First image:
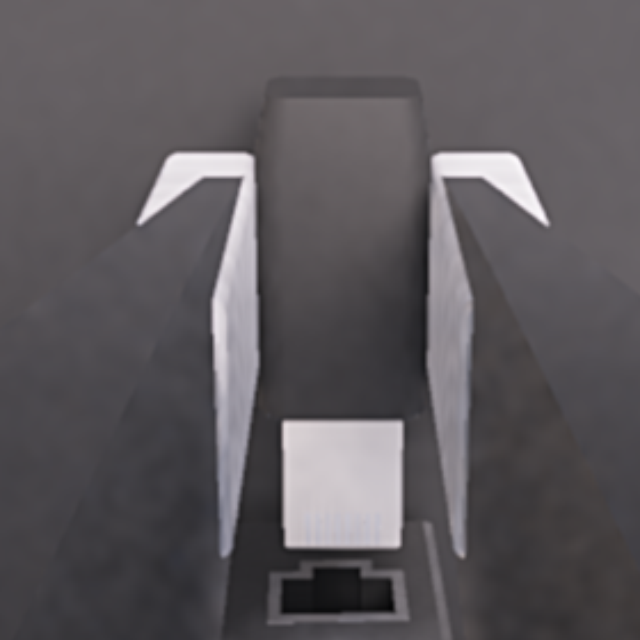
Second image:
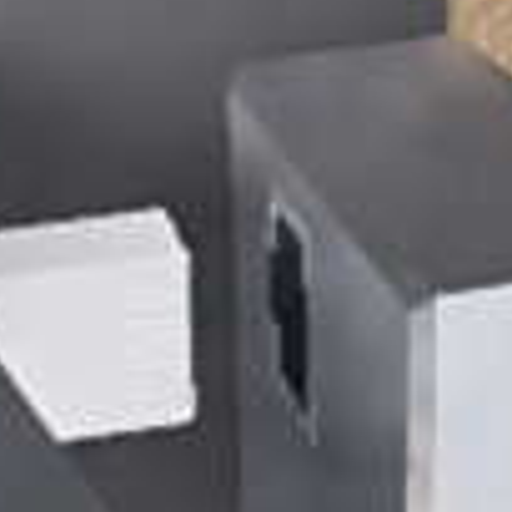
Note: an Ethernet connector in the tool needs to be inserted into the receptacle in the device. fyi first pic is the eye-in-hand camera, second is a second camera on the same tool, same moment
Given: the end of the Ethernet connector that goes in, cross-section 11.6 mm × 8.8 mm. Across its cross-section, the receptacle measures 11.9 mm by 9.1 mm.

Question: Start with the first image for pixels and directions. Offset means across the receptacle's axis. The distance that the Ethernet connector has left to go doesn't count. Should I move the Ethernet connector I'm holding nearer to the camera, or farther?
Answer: I should move it nearer.

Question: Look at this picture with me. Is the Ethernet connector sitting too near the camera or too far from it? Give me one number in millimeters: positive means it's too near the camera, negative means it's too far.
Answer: -0.8 mm
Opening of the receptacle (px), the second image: [291, 311]
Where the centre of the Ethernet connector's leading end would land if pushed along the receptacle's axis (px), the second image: [288, 298]
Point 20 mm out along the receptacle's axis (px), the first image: [337, 421]
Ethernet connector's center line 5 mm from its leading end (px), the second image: [102, 325]
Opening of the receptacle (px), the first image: [337, 595]
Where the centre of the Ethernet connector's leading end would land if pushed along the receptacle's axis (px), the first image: [342, 591]
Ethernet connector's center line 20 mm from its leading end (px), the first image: [342, 352]
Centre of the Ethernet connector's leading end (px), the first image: [342, 531]
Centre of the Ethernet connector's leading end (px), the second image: [179, 314]
